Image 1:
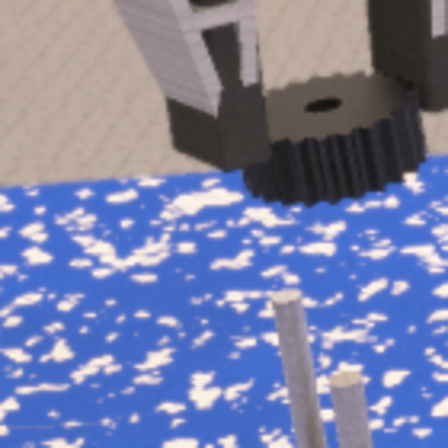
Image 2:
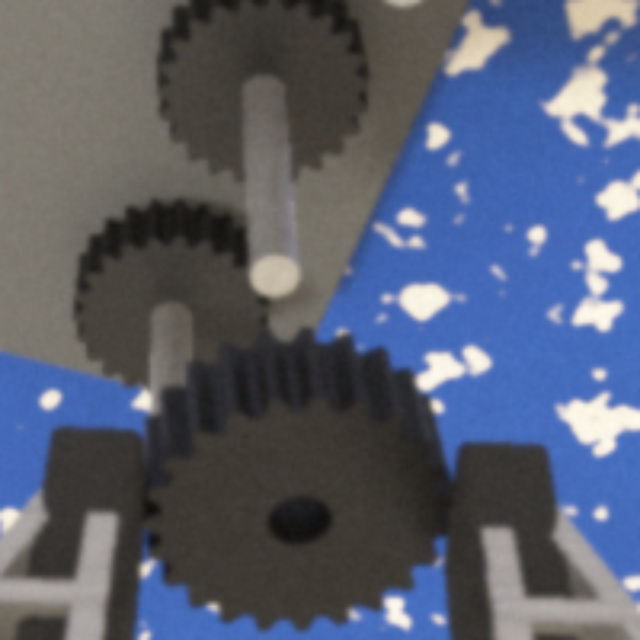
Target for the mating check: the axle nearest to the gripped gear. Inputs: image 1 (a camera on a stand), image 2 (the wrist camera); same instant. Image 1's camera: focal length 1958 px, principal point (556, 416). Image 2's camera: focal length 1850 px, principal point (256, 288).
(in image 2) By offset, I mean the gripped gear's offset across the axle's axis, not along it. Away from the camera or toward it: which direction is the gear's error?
Toward the camera.
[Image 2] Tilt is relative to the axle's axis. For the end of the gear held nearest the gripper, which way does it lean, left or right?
right
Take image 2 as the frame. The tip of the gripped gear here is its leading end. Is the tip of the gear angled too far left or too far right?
Too far left
